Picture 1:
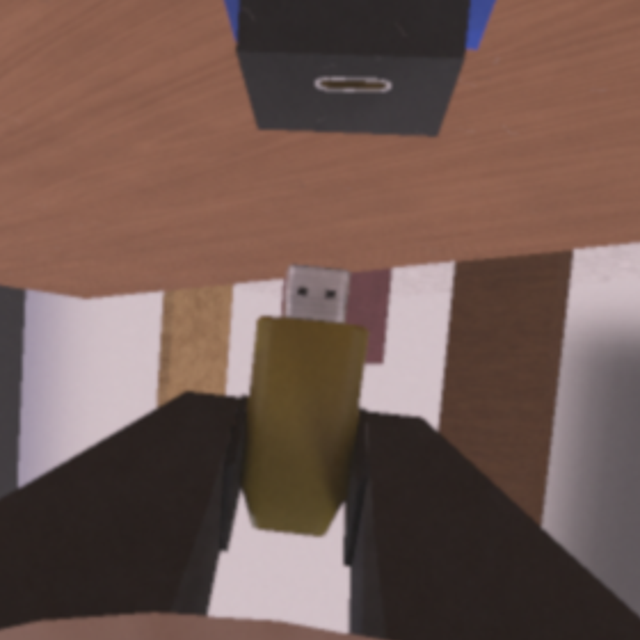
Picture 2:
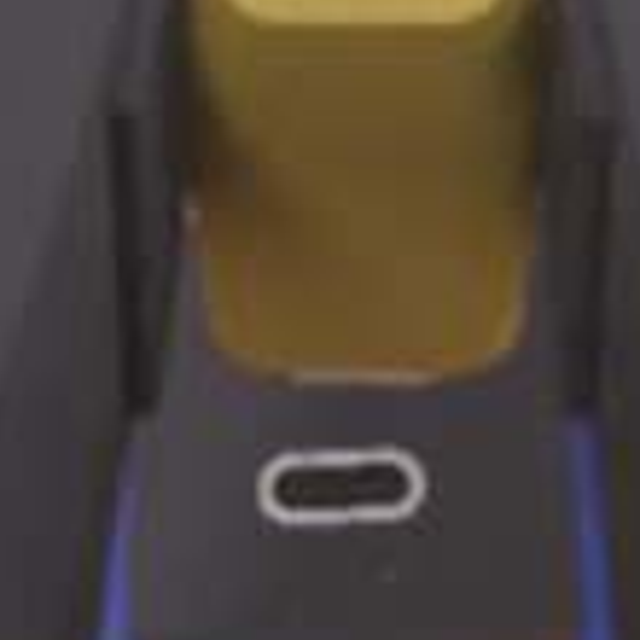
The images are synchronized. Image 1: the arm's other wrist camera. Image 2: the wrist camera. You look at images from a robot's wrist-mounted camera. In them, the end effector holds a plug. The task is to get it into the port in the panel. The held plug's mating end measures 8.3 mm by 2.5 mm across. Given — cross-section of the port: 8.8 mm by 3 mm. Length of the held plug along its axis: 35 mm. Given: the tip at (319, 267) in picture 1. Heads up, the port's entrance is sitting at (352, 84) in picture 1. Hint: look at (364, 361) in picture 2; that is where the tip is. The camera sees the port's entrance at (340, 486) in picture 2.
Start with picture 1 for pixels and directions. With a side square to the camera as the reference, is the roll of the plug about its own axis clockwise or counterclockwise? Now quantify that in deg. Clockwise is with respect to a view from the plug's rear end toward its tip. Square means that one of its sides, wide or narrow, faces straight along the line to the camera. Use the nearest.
0°

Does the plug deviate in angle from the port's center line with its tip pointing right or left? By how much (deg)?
2° right

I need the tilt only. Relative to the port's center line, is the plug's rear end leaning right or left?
left

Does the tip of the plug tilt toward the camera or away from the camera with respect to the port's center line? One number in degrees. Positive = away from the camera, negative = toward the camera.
-3

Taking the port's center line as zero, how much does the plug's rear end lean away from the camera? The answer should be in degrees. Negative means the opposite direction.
3

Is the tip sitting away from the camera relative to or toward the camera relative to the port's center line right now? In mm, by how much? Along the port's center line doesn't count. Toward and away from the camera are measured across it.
1.3 mm toward

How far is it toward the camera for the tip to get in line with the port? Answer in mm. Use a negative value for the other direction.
-1.3

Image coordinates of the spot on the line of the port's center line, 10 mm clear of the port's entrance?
(346, 164)

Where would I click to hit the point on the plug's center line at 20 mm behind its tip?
(301, 419)

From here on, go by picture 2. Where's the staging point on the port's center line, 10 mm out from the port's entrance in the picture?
(332, 429)

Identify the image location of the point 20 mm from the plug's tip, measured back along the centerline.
(364, 165)

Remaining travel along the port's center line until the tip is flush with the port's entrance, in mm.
23.6 mm

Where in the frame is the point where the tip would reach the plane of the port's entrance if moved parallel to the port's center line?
(380, 506)

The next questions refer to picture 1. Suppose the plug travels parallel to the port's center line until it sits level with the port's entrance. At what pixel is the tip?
(334, 79)

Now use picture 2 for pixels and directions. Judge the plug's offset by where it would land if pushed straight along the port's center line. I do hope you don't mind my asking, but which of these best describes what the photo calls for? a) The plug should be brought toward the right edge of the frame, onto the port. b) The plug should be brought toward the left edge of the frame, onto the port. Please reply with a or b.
b

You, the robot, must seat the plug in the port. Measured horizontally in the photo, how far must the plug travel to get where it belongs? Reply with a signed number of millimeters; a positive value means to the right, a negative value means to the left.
-2.2 mm
